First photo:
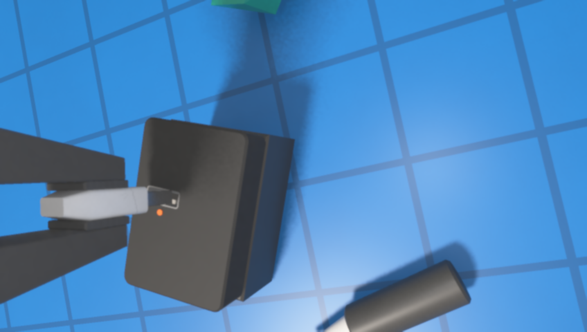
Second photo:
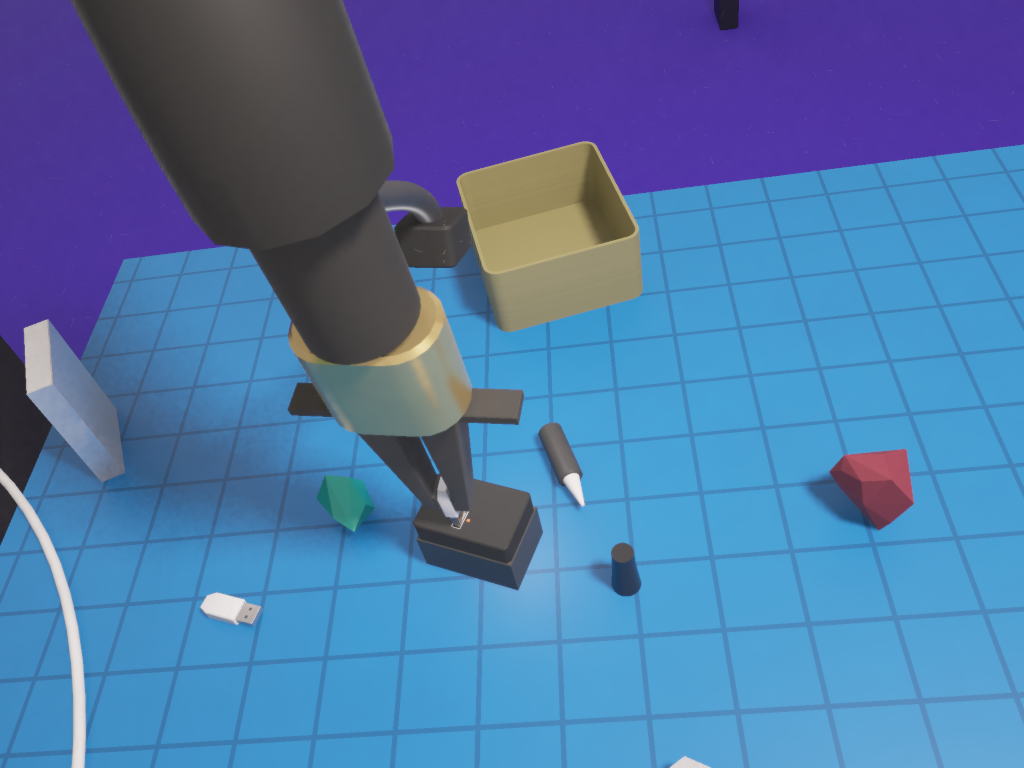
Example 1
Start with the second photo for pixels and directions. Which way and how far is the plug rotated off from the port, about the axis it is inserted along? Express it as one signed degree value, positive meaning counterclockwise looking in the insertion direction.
+12°
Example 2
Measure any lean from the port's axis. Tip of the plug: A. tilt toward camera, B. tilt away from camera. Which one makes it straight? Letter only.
A
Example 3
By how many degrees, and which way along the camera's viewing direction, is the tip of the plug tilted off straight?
5° away from the camera
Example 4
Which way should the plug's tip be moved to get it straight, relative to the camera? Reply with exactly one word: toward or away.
toward
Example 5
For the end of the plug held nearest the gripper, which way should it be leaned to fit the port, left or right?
right
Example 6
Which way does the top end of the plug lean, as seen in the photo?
Left
